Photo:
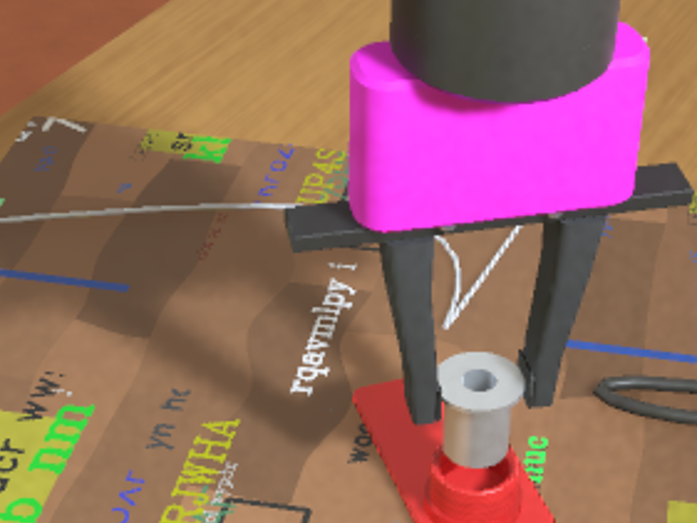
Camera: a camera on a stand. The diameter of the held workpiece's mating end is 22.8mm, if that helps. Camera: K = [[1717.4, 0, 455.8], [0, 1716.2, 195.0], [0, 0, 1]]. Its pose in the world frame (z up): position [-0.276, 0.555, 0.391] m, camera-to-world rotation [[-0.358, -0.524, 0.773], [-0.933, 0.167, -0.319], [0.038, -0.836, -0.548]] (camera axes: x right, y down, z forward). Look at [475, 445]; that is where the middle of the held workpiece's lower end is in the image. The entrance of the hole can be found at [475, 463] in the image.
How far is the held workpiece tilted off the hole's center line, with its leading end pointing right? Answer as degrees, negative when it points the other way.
0.0
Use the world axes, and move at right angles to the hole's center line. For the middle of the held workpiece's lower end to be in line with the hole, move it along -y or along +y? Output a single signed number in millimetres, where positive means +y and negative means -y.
-0.3
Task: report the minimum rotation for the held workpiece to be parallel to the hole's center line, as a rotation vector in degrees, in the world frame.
[0, 0, 0]
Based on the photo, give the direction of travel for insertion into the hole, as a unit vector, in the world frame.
[0.00, 0.00, -1.00]
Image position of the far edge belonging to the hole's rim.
[476, 439]
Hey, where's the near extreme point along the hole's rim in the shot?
[473, 487]
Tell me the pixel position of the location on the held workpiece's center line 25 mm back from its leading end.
[478, 389]
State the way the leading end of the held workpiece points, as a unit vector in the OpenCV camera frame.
[-0.04, 0.84, 0.55]
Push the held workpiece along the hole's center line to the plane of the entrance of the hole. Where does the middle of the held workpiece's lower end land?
[474, 463]
